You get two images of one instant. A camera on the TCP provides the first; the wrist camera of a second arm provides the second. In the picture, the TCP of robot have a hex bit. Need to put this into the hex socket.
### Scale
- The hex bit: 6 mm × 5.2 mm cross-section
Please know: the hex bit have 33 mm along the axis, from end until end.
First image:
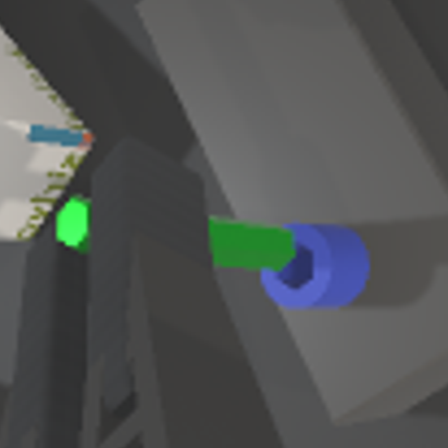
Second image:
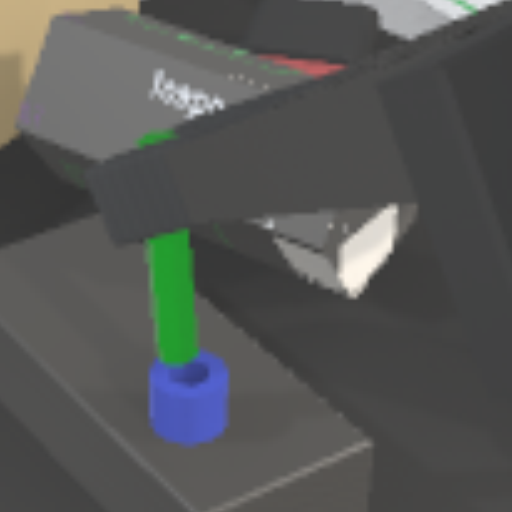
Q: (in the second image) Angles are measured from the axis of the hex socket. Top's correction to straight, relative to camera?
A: 3° toward the camera.

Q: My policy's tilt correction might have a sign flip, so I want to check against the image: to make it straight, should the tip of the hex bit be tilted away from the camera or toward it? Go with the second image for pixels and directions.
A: The tip should be tilted away from the camera.

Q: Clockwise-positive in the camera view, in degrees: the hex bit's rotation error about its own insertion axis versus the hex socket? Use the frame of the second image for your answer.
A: -11°

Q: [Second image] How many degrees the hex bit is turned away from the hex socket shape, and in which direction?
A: 11° counterclockwise

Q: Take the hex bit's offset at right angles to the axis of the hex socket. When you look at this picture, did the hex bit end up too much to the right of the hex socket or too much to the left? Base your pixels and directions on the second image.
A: left

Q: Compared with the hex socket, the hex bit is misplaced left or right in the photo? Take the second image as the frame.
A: Left

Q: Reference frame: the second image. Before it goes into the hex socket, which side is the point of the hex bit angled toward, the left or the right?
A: It's angled toward the right.

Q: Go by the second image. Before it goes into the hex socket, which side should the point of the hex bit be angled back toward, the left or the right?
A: It should be angled back toward the left.

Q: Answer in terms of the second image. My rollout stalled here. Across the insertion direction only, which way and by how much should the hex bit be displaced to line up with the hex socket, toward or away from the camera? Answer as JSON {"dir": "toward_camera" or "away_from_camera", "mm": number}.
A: {"dir": "toward_camera", "mm": 2.2}

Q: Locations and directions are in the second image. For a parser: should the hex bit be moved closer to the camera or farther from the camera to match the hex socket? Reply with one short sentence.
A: It should be moved closer to the camera.
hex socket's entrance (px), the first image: [295, 265]
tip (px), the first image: [279, 247]
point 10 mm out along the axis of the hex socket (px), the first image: [244, 264]
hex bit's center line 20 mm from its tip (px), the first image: [160, 234]
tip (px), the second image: [177, 356]
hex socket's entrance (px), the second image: [189, 372]
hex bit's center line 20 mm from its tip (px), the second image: [166, 228]
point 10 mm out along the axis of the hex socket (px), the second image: [189, 312]
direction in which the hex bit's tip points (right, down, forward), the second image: [0.08, 0.75, 0.66]
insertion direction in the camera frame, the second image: [0.00, 0.72, 0.69]
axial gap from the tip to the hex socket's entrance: 1.2 mm
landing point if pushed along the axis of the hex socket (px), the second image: [177, 363]
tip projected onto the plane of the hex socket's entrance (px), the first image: [285, 247]

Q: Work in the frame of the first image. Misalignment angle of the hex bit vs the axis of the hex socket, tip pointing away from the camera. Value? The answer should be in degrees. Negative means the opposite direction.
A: -4

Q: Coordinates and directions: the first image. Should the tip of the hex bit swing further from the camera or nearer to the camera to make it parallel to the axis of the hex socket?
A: further
